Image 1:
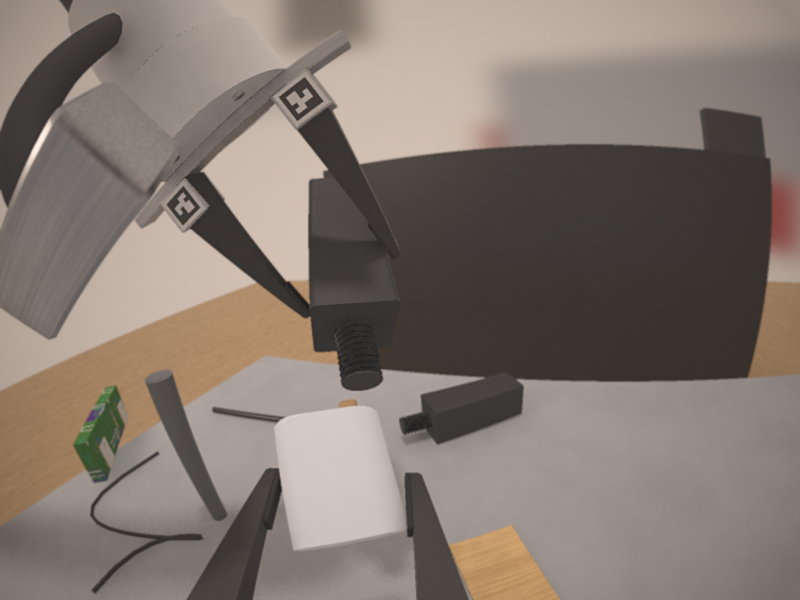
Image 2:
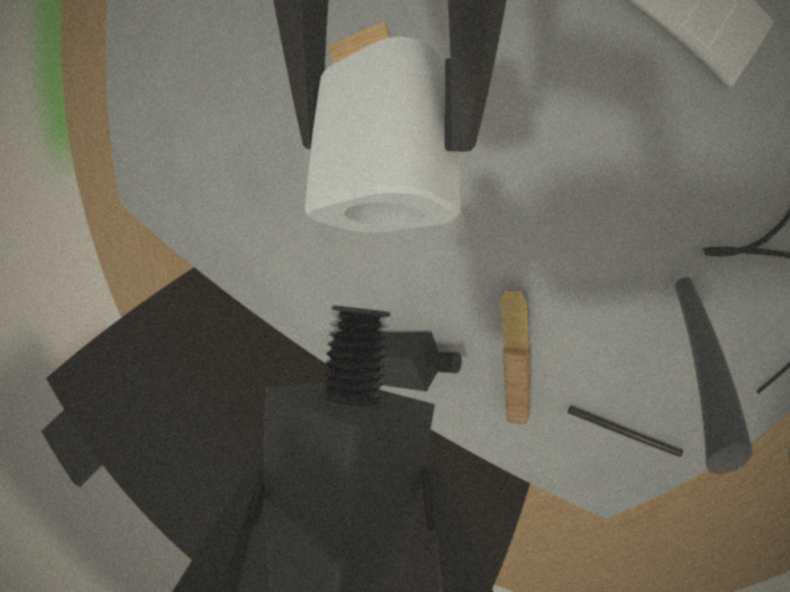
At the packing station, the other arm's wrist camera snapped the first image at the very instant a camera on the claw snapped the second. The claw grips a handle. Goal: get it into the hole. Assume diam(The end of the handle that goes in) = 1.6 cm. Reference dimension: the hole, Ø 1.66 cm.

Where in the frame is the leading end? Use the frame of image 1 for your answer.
(362, 382)

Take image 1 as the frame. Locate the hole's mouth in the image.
(322, 425)

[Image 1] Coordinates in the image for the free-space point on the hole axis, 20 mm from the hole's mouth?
(313, 368)

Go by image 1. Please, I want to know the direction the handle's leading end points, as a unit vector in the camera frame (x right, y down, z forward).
[0.19, 0.78, -0.59]

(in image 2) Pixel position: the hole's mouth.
(384, 215)

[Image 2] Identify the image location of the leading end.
(361, 308)

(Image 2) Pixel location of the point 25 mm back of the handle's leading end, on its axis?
(350, 403)

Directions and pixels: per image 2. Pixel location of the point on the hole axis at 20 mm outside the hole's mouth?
(381, 313)

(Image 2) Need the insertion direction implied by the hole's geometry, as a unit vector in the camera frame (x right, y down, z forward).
[0.03, -1.00, 0.06]

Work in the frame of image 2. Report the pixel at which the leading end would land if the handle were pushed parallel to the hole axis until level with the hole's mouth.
(364, 236)

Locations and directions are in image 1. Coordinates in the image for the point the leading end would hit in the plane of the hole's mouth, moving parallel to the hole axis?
(374, 431)

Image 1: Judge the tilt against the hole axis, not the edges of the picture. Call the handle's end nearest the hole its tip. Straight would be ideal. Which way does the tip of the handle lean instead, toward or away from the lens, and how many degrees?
Away from the lens, 2.7°

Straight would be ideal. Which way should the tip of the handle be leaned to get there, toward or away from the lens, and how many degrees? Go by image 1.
Toward the lens, 2.7°

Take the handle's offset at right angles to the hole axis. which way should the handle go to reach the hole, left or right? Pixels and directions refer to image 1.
left

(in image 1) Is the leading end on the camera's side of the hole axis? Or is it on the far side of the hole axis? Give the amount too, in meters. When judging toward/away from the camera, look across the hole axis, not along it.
0.0145 m to the far side

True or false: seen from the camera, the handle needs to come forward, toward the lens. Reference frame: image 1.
True

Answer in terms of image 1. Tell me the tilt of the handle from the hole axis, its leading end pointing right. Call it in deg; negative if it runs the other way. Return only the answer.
-3.8

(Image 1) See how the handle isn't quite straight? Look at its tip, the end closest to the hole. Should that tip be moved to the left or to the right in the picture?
Right

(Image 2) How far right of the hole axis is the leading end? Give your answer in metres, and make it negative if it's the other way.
-0.0044
